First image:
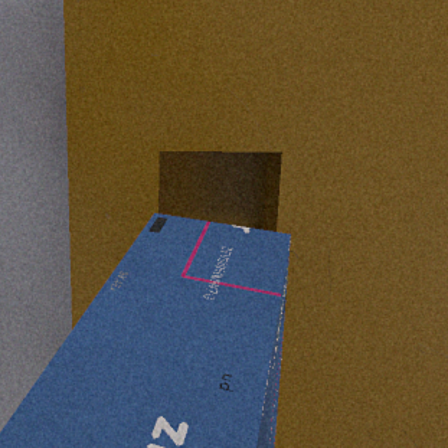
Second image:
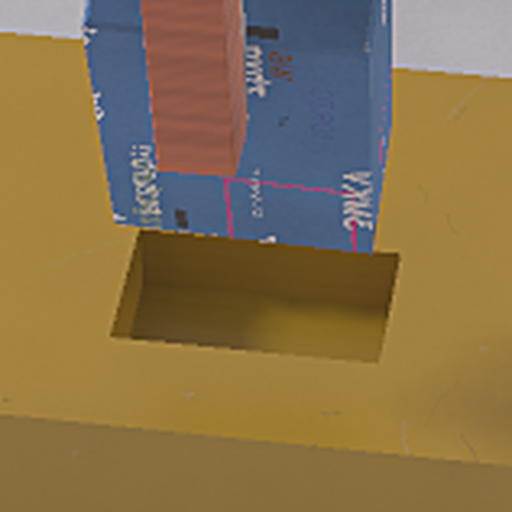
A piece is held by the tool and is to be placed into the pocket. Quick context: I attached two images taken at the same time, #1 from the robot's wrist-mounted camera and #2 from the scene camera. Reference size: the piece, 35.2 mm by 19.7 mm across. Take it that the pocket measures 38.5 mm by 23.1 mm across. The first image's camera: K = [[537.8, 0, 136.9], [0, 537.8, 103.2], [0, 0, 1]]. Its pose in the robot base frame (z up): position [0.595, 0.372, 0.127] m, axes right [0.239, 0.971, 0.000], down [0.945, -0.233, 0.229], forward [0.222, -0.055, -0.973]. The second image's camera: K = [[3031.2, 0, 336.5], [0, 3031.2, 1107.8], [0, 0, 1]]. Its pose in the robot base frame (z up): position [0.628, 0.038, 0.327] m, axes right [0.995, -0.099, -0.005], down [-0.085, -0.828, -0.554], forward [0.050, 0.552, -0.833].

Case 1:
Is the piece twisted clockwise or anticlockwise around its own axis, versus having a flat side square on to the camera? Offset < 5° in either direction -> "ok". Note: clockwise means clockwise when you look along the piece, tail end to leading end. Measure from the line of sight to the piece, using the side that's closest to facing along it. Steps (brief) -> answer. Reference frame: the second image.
Across its leading end, its midline runs from [131, 162] to [376, 190]
Square to the camera, that would run from [130, 186] to [377, 166]
So it's rolled about 13° clockwise
Answer: Clockwise
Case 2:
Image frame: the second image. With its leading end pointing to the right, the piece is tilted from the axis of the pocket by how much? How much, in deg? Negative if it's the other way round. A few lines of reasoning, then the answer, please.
Leading end at [254, 176]
10 mm back along its center line: [250, 136]
If it were straight, that would be at [251, 115]
The difference has a component of 1.9 px to the left
At about 7.52 px/mm, that's 1.9 / 7.52 = 0.3 mm
Its tail end leans asin(0.3 / 10) = 2° that way, so its leading end points to the right
Answer: 2
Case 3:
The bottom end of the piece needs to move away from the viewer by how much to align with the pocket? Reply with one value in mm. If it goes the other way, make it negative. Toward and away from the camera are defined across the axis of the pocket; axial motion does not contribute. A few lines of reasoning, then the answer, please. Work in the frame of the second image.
The second image: leading end at [254, 176], pocket at [256, 295]
The first image: leading end at [216, 324], pocket at [216, 245]
Let g be the gap along the axis, d the offset away from the second image's camera, and s the offset to the right in the second image
s ≈ 0.2 mm
In the second image it looks 15.6 mm out along the axis: 0.75 g + 0.66 d = 15.6
In the first image it looks -3.5 mm across the axis (right is positive): 0.99 d - 0.11 s = -3.5
Solving: g = 23.9 mm, d = -3.5 mm
Answer: 3.5
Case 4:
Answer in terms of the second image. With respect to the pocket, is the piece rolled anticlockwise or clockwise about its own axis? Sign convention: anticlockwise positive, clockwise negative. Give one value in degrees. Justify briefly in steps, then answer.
Across its leading end, its midline runs from [131, 162] to [376, 190]
Matched to the pocket, that would run from [131, 162] to [376, 191]
So it's rolled about 0°
Answer: 0
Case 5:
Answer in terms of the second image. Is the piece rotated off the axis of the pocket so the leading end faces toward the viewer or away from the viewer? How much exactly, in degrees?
Away, 20°
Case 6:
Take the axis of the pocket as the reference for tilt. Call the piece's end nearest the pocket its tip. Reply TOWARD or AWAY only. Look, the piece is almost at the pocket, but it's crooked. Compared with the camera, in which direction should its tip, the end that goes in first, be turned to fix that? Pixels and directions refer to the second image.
TOWARD
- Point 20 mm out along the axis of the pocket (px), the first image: [234, 305]
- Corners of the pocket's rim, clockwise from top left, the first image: [159, 151], [282, 151], [269, 331], [156, 330]
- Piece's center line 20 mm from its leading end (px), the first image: [183, 428]
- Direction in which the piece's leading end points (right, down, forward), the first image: [0.33, -0.25, 0.91]
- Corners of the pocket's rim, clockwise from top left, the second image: [139, 228], [401, 253], [378, 363], [109, 337]
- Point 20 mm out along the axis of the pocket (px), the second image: [252, 182]
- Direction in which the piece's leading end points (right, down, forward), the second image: [0.02, 0.24, 0.97]
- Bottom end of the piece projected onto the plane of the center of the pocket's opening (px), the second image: [258, 311]
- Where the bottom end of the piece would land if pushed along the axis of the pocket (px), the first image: [199, 248]
